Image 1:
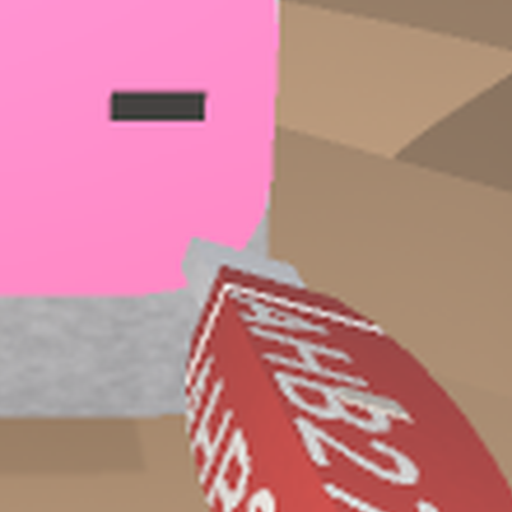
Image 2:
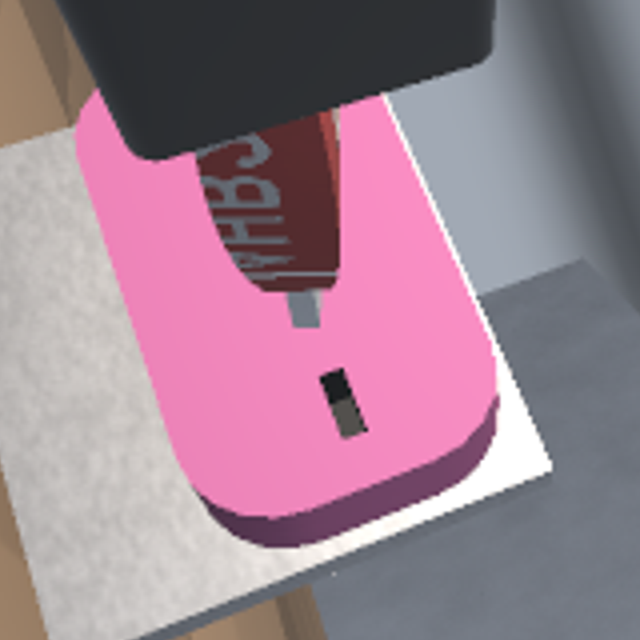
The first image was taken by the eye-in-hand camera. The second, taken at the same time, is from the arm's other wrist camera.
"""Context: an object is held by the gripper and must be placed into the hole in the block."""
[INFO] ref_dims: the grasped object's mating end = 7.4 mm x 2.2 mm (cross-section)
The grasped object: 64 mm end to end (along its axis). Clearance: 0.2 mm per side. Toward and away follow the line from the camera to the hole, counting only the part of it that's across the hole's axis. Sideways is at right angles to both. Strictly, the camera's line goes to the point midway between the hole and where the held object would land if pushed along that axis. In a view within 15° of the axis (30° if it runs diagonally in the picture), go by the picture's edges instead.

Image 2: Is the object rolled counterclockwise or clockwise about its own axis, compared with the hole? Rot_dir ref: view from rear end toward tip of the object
clockwise
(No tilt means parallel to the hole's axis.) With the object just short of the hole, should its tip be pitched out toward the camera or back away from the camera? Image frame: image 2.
Out toward the camera
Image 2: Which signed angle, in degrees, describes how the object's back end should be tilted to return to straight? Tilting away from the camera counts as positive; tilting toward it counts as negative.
+3°
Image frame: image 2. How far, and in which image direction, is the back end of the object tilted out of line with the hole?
2° to the right
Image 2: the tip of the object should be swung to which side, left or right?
right
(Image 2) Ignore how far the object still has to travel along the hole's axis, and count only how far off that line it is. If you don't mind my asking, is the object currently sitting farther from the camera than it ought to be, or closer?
closer
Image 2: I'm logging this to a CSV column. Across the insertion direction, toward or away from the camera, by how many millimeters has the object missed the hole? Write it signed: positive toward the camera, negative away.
2
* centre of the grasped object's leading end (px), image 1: [235, 264]
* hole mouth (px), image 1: [158, 105]
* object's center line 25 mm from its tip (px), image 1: [333, 451]
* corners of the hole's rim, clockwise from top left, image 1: [110, 90], [206, 89], [205, 120], [109, 121]
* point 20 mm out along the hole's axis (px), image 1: [192, 206]
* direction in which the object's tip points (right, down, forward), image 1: [-0.05, -0.26, 0.96]
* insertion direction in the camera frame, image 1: [0.00, -0.30, 0.95]
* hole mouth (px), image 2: [342, 403]
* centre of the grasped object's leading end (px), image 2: [307, 290]
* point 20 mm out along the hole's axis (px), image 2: [317, 320]
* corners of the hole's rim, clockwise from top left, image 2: [317, 376], [342, 367], [367, 430], [342, 440]
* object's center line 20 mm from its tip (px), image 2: [284, 173]
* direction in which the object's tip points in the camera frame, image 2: [-0.15, 0.43, 0.89]
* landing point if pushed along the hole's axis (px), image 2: [346, 416]
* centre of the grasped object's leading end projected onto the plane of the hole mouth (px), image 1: [177, 107]
